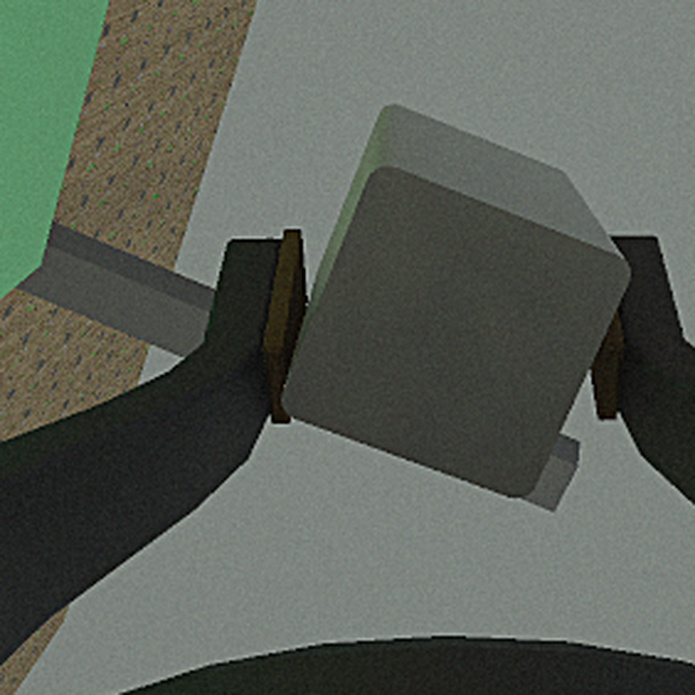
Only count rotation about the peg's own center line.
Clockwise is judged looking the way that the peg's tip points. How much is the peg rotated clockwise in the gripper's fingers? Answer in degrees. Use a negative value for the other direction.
+23
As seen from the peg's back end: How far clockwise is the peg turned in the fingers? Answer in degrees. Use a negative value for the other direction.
+23
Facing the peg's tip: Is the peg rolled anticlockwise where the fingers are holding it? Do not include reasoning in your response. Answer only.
yes
